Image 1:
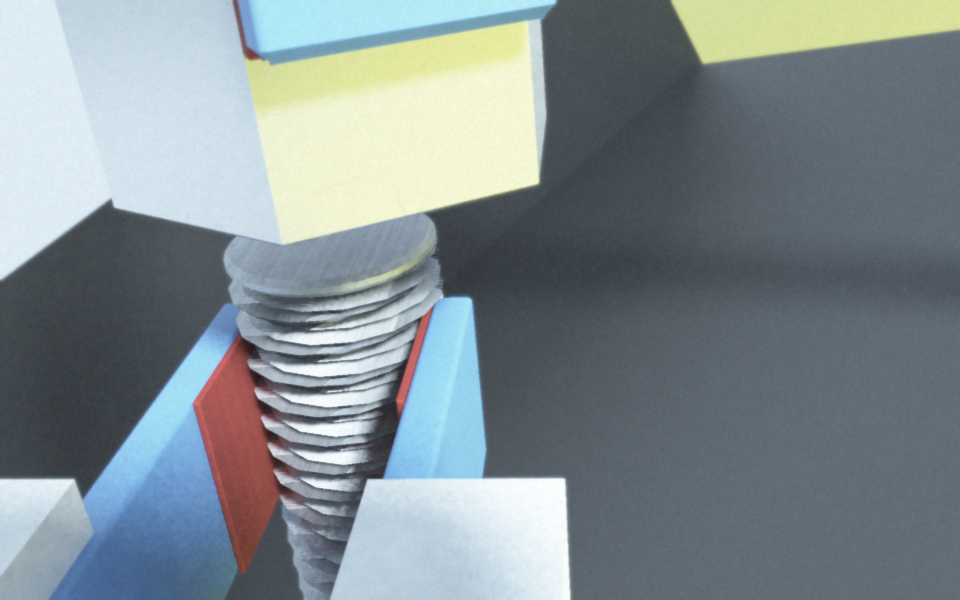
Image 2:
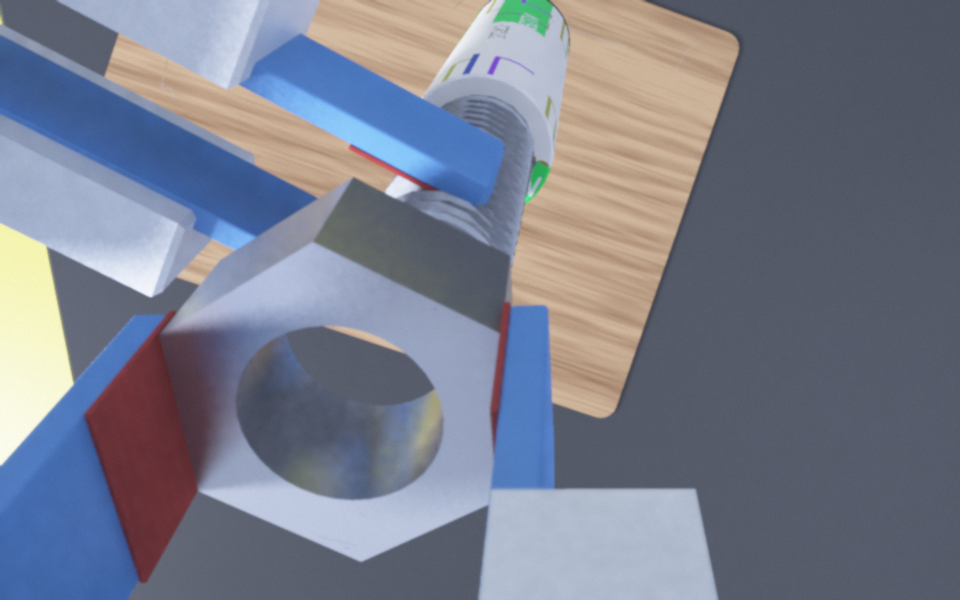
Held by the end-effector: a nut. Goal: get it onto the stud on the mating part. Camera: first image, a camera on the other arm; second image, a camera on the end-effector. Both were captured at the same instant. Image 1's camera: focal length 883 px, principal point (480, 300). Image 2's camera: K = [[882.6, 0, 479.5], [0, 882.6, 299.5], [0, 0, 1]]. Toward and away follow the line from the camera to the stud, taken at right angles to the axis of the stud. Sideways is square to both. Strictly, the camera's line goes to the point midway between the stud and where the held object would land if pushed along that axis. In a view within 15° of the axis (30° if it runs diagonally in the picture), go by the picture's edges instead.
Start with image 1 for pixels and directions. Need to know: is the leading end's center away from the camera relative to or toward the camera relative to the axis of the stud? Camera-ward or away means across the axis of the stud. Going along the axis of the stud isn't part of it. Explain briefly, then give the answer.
Image 1: leading end at (349, 160), stud at (329, 235)
Image 2: leading end at (372, 330), stud at (425, 286)
Let g be the gap along the axis, d the offset away from image 1's camera, and s the offset to the right in image 1
s ≈ 3.2 mm
In image 1 it looks 7.0 mm out along the axis: 0.92 g + 0.38 d - 0.01 s = 7.0
In image 2 it looks -4.5 mm across the axis (right is positive): 0.98 d + 0.17 s = -4.5
Solving: g = 9.8 mm, d = -5.1 mm
=> toward
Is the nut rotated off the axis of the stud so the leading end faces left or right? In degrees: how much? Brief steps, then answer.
Leading end at (349, 160)
10 mm back along its center line: (332, 58)
If it were straight, that would be at (333, 59)
The difference has a component of 0.7 px left
At about 10.71 px/mm, that's 0.7 / 10.71 = 0.1 mm
Its tail end leans asin(0.1 / 10) = 1° that way, so its leading end points right
=> right, 1°
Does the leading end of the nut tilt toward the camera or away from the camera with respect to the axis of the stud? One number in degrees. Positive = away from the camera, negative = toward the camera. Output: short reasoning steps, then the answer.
If it were straight, the nut would be seen about 72° from end-on
It's seen about 74° from end-on
Its tail end leans 74 - 72 = 2° away from the camera, so its leading end points toward the camera
=> -2
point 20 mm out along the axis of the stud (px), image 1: (297, 49)
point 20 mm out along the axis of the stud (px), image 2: (397, 358)
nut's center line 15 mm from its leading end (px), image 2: (349, 392)
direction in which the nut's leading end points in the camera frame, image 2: [0.08, -0.46, 0.88]
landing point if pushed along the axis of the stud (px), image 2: (387, 298)
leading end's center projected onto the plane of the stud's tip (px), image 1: (362, 249)
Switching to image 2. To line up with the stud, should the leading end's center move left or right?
right
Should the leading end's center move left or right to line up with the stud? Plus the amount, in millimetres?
right, 4.4 mm
